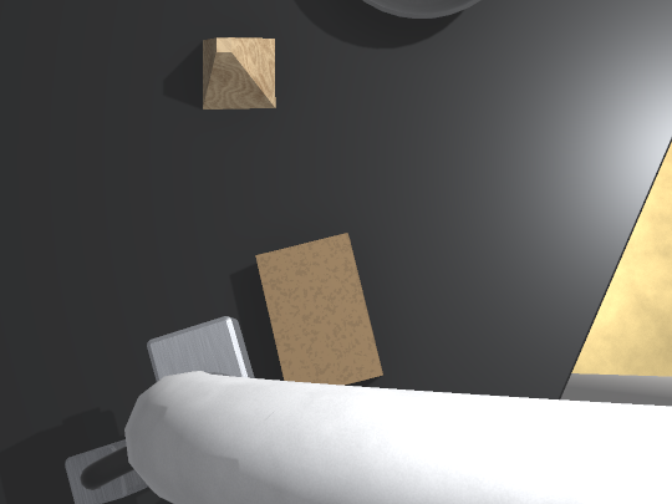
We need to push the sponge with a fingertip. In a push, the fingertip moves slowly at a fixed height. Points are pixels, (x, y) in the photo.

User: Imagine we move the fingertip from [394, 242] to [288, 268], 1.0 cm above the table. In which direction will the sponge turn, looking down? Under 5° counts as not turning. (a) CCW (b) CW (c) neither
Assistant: a
